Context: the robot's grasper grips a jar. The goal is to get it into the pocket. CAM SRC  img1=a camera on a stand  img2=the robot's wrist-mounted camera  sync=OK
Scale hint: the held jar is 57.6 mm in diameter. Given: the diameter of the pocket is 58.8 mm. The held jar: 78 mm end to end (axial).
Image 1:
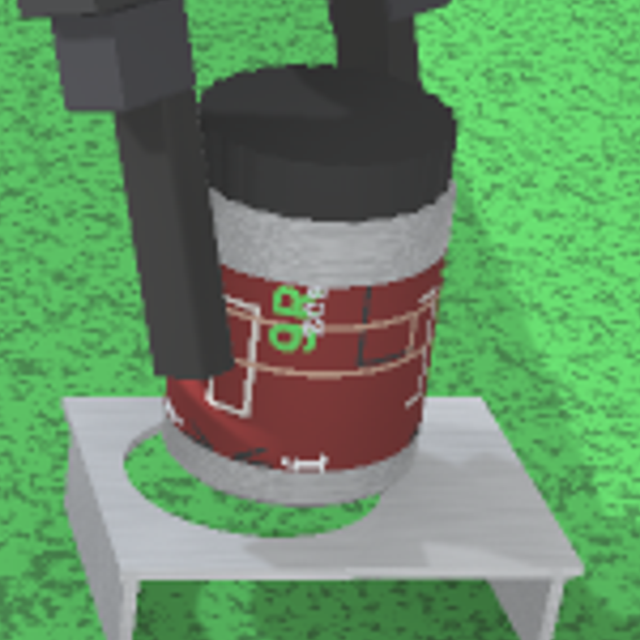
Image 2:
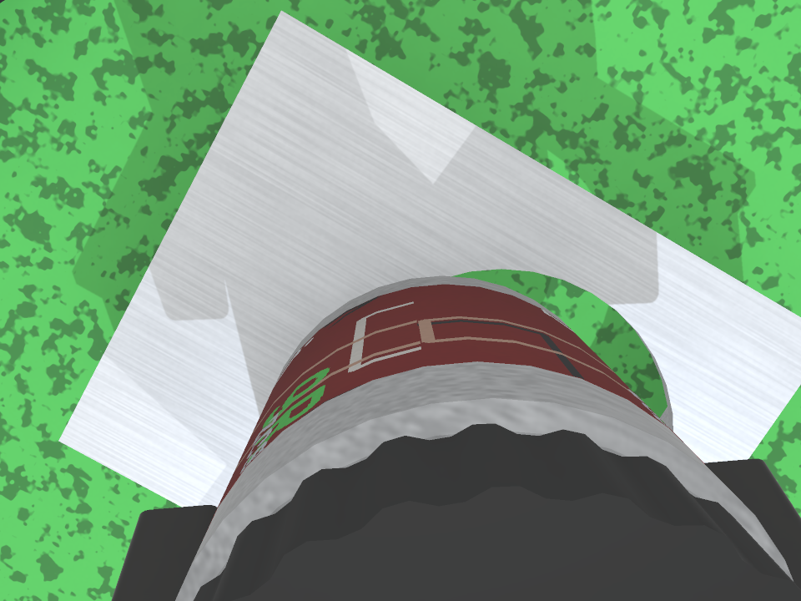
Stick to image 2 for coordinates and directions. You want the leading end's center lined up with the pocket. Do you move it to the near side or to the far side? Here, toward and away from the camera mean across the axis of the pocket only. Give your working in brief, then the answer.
Image 2: leading end at (439, 447), pocket at (497, 441)
Image 1: leading end at (287, 447), pocket at (252, 472)
Let g be the gap along the axis, d the offset away from image 2's camera, and s the offset to the right in image 2
s ≈ -9.7 mm
In image 2 it looks -1.3 mm out along the axis: 0.36 g + 0.93 d + 0.09 s = -1.3
In image 1 it looks 6.5 mm out along the axis: 0.89 g + 0.26 d - 0.38 s = 6.5
Solving: g = 3.7 mm, d = -1.9 mm
So: Far side

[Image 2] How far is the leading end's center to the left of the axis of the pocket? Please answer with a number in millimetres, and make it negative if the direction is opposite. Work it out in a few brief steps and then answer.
Leading end at (439, 447), pocket at (497, 441)
Gap along the axis ≈ 3.8 mm
Pushed straight in, it lands at (439, 438)
Its miss has a component of 57.4 px left
Scale that way ≈ 5.93 px/mm
Offset = 57.4 / 5.93 = 9.7 mm
So: 9.7

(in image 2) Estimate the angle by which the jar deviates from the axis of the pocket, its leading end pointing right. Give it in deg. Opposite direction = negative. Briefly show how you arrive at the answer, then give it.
Leading end at (439, 447)
30 mm back along its center line: (454, 531)
If it were straight, that would be at (444, 532)
The difference has a component of 9.7 px right
At about 7.78 px/mm, that's 9.7 / 7.78 = 1.2 mm
Its back end leans asin(1.2 / 30) = 2° that way, so its leading end points left
So: -2

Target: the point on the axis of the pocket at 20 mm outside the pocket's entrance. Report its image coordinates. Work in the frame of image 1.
(264, 392)

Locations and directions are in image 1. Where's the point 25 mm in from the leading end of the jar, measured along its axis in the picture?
(299, 347)

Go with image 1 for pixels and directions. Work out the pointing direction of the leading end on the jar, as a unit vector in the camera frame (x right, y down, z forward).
[-0.04, 0.78, 0.63]

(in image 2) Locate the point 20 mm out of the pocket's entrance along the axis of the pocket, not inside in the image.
(510, 490)

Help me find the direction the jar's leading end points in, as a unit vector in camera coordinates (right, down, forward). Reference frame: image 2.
[-0.02, -0.19, 0.98]

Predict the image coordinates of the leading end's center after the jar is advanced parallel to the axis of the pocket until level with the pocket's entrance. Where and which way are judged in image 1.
(285, 462)
